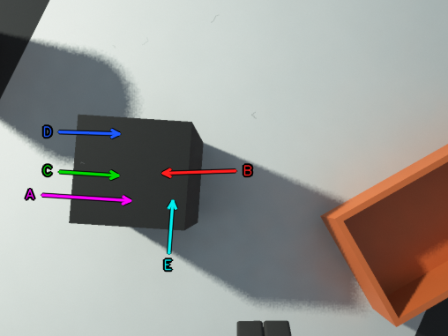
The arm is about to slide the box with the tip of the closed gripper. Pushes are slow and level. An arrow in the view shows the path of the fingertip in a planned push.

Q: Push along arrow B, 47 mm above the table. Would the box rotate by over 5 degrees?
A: No.
